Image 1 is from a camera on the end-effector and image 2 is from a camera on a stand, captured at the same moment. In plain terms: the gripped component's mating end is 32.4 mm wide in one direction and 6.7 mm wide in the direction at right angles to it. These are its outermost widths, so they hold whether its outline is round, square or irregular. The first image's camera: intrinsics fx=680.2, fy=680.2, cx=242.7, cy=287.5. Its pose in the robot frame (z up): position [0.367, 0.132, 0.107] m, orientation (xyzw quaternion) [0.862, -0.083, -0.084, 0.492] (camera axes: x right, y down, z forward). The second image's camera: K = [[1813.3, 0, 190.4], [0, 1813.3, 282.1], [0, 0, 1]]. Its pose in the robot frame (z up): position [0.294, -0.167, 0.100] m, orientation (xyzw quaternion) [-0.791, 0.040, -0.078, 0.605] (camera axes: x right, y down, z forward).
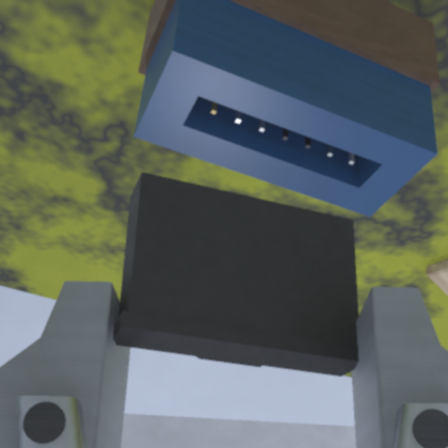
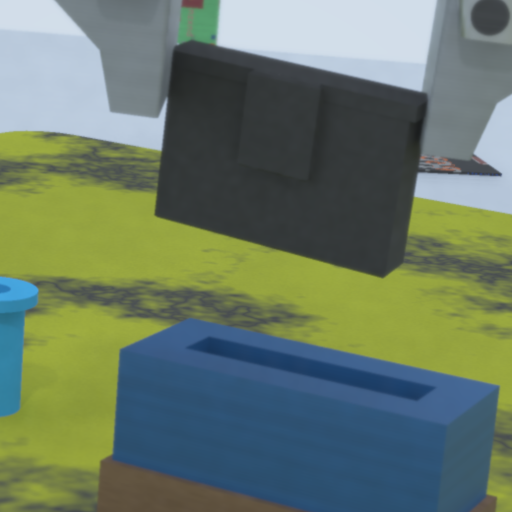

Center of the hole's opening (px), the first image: (284, 145)
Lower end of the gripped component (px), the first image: (244, 207)
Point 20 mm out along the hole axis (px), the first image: (280, 248)
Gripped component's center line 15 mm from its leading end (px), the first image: (242, 301)
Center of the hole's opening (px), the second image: (308, 367)
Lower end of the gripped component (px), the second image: (276, 240)
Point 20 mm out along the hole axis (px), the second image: (323, 216)
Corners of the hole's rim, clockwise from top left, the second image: (184, 348), (209, 336), (437, 387), (417, 401)
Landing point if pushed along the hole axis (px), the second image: (266, 355)
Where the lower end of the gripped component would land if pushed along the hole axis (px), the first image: (250, 128)
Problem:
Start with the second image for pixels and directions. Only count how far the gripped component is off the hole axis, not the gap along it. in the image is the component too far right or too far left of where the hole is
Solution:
too far left
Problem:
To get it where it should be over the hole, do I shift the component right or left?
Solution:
right
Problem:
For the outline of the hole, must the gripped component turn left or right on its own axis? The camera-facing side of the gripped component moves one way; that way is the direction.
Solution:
Left
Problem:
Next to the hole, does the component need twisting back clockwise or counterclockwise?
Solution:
clockwise
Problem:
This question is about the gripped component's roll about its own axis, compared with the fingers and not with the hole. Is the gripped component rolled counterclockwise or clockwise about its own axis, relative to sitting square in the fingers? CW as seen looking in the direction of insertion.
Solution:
Clockwise
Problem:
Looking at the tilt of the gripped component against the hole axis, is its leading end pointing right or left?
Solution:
Left
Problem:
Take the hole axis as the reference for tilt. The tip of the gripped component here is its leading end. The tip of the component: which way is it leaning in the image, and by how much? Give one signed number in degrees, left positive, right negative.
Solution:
2.7°
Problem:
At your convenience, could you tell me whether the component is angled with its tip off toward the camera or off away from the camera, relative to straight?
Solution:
Away
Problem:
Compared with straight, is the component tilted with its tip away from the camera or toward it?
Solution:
It's tilted with its tip away from the camera.
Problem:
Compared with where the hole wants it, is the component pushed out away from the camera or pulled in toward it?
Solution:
Pushed out
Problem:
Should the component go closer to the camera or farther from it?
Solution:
Closer
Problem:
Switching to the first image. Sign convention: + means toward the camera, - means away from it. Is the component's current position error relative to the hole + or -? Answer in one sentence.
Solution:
The error is +.
